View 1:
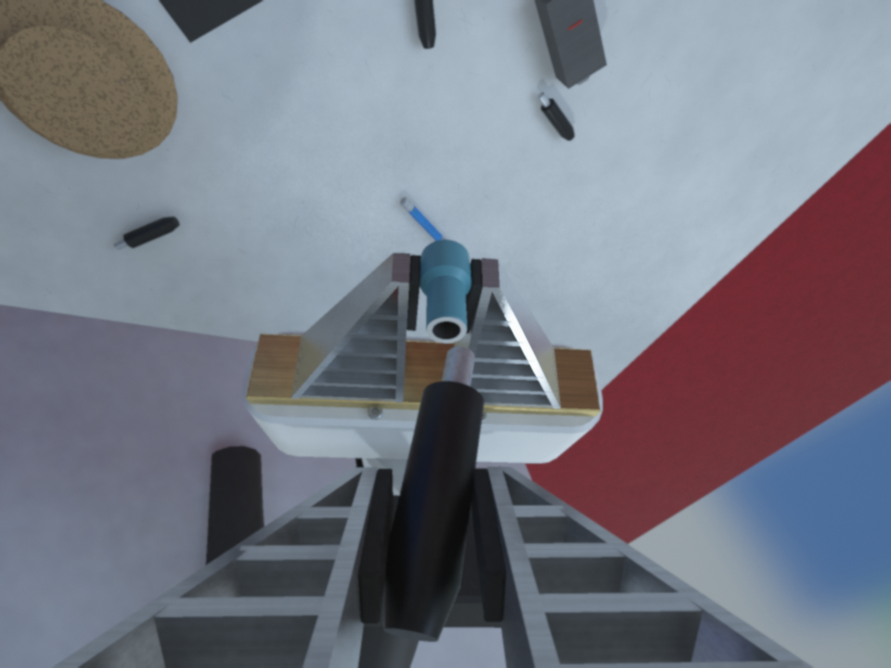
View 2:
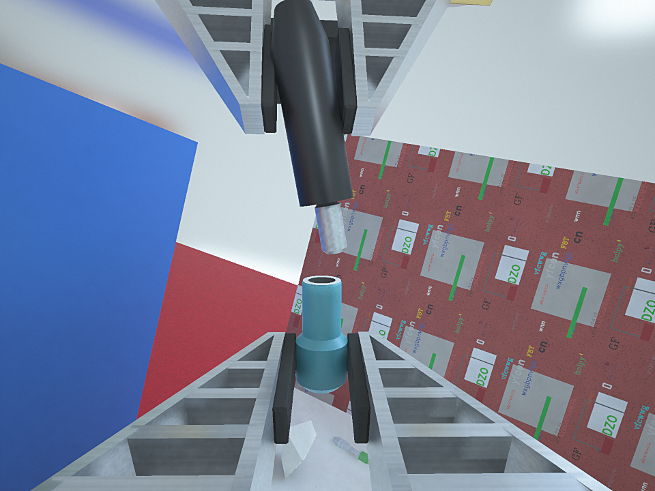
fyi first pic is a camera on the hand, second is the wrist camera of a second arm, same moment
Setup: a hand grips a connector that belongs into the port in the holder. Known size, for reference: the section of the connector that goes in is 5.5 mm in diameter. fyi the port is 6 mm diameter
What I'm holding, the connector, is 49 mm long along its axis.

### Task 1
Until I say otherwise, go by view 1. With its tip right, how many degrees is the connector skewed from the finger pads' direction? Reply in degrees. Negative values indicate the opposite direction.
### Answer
+10
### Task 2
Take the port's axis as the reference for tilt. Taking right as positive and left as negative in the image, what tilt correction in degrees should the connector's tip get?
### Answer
-10°
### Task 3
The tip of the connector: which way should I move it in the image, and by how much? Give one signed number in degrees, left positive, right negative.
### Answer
10°
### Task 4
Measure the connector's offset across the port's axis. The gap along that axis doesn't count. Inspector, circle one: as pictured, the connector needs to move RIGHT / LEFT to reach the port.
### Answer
Left
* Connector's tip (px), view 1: (461, 352)
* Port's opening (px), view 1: (446, 330)
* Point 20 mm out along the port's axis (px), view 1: (448, 414)
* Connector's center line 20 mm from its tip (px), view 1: (445, 442)
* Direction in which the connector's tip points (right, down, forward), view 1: [0.16, -0.76, 0.63]
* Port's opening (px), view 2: (321, 280)
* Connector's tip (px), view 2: (335, 252)
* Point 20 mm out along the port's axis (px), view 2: (322, 187)
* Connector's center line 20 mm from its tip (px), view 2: (319, 158)
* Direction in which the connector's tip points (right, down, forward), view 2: [0.17, 0.97, 0.17]
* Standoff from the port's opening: 6.1 mm
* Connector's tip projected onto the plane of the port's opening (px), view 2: (335, 279)
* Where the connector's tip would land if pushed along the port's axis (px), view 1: (460, 329)
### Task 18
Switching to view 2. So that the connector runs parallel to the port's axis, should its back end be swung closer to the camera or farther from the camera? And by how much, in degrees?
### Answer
1° farther
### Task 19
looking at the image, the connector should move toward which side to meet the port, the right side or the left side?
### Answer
the left side
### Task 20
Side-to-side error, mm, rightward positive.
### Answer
2.9 mm
